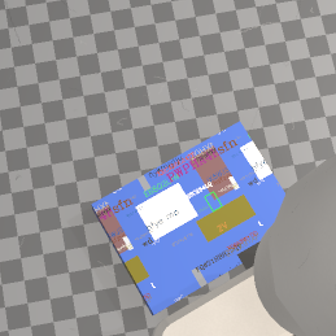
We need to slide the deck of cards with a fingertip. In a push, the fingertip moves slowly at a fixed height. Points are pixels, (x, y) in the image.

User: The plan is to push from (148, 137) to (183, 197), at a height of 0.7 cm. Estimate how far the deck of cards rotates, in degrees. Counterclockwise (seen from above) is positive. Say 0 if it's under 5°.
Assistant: 0
